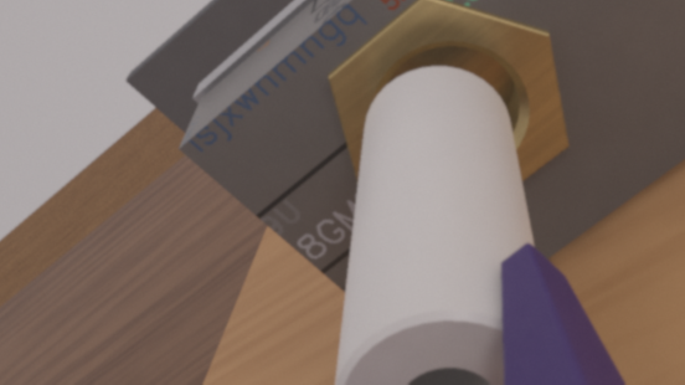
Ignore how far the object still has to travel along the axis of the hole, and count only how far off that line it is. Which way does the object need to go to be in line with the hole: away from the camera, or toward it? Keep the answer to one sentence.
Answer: It needs to go away from the camera.
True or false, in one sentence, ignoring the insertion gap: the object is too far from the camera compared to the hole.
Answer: False, it is not too far from the camera.
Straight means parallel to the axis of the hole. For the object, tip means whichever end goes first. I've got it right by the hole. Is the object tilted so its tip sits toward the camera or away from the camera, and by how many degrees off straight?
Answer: Tip away from the camera, 2°
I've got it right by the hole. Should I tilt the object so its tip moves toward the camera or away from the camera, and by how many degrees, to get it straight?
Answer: Tip toward the camera, 2°
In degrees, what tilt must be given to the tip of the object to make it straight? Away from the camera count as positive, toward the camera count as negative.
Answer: -2°
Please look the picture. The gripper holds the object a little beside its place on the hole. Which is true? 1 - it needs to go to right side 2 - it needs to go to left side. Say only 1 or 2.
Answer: 1
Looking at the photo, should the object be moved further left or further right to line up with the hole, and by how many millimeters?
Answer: Further right, 3.0 mm
